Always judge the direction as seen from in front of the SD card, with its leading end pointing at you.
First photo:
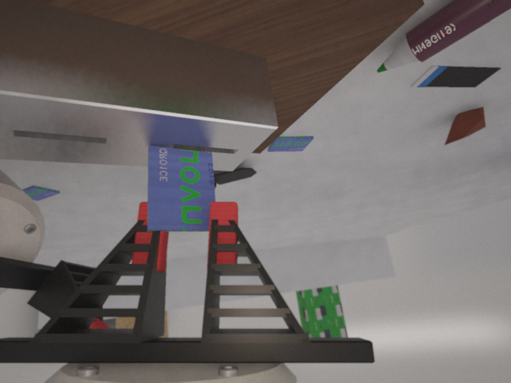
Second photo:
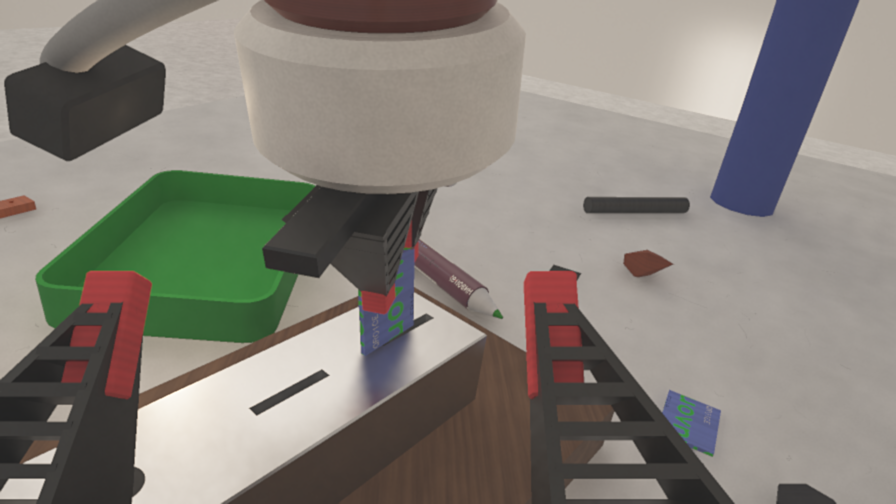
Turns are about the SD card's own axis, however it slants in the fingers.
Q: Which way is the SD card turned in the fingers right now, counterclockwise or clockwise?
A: counterclockwise
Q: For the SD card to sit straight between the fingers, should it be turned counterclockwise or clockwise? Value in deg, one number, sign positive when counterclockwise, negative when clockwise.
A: -24
